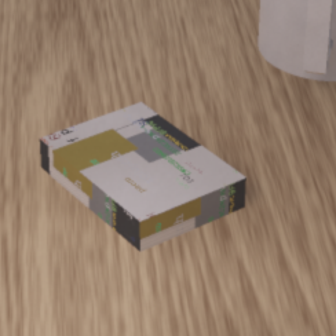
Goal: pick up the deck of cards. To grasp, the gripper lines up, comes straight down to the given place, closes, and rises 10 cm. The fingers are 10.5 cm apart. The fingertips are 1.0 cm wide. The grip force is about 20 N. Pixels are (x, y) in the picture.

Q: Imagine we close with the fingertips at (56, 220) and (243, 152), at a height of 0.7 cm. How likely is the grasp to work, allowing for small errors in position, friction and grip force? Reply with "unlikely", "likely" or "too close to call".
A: likely
